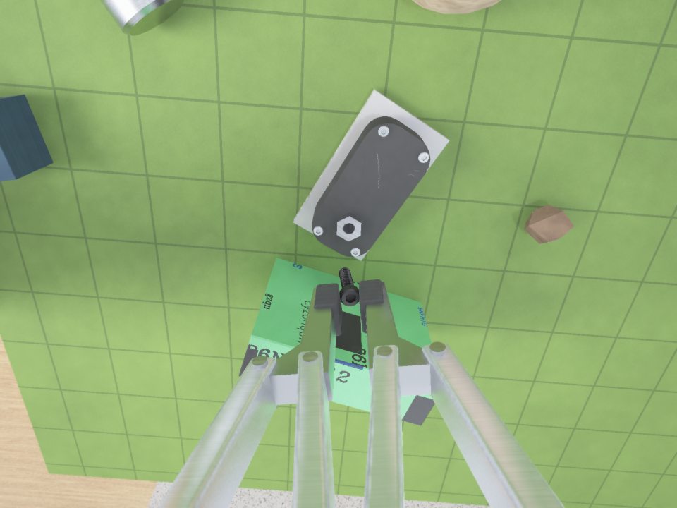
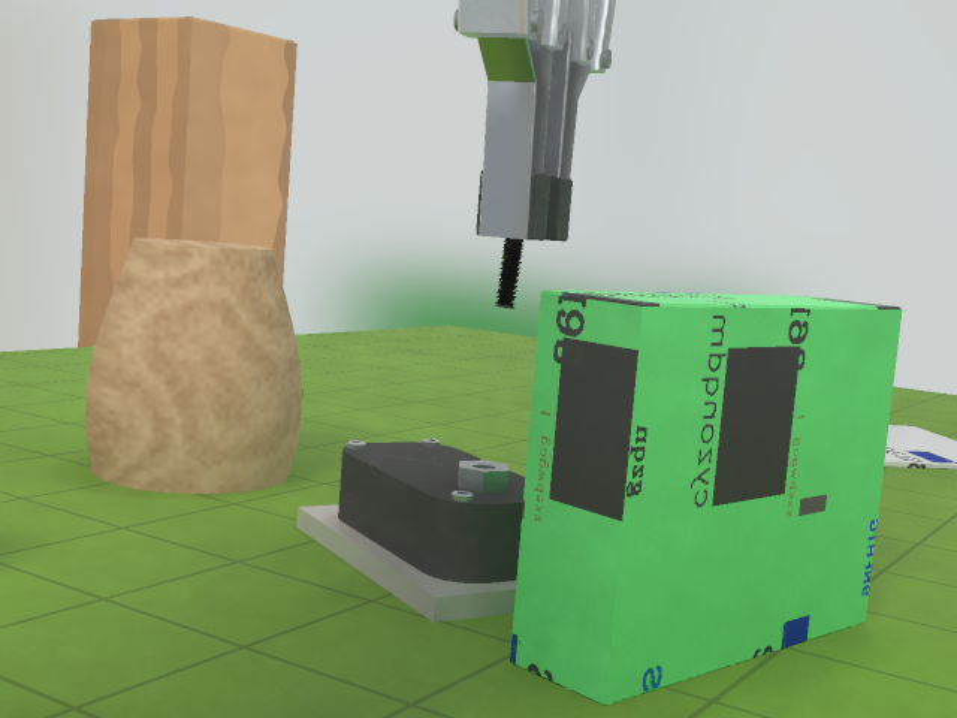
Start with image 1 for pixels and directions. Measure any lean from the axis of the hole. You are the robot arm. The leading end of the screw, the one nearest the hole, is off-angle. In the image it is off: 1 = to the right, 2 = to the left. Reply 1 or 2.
2
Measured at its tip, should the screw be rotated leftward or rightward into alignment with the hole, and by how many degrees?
Rightward, 7°
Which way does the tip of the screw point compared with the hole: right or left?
Left
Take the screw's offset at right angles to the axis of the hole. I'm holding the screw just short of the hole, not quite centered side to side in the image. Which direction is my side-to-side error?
Leftward.
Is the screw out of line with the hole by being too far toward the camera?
No
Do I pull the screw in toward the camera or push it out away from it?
Pull it in toward the camera, 3 mm.
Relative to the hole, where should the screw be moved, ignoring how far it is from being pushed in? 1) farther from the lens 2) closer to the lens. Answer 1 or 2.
2
